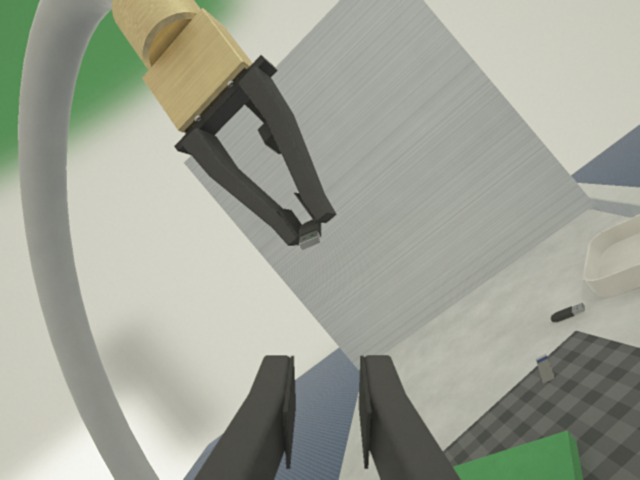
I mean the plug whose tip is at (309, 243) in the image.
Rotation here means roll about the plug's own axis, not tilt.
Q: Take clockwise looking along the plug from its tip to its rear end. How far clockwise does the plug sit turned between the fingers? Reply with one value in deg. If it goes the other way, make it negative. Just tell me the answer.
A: +18
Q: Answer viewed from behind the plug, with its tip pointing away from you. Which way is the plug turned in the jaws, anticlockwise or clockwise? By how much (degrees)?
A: 18° anticlockwise
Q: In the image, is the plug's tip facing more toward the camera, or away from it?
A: Toward
